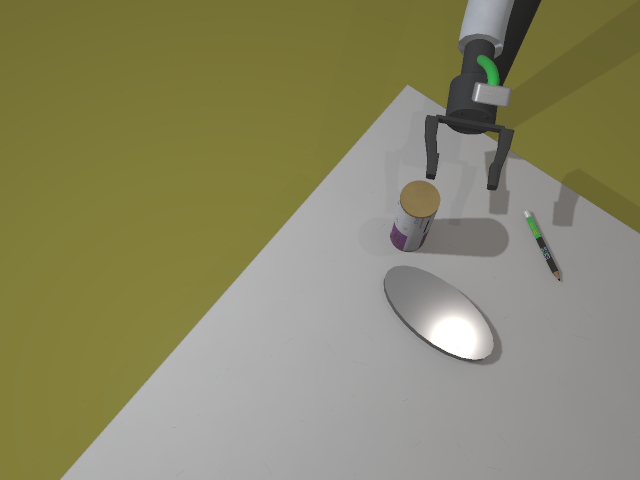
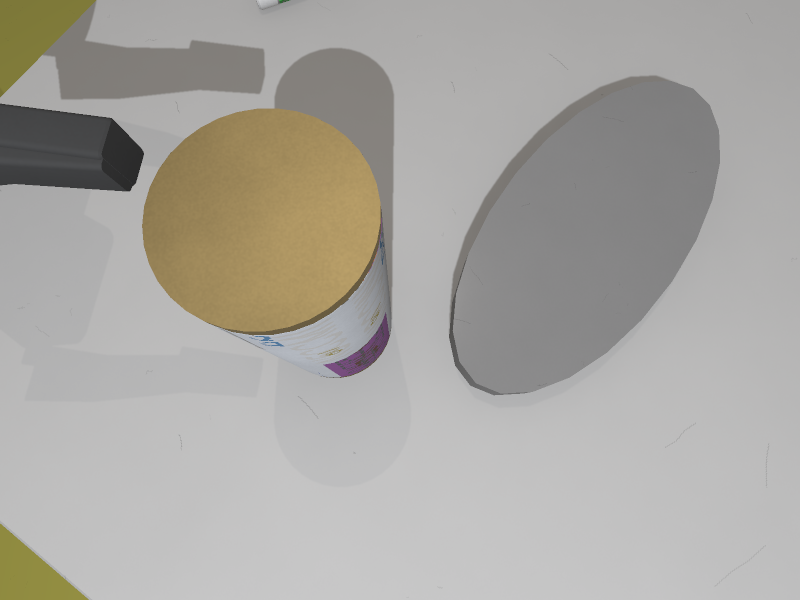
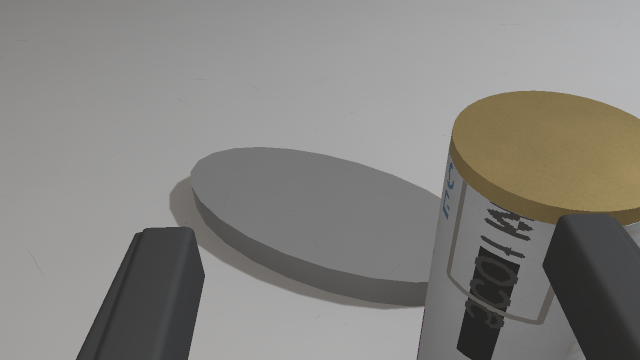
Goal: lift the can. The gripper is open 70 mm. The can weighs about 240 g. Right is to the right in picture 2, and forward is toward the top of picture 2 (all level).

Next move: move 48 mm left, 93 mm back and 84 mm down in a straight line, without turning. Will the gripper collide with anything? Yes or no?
No
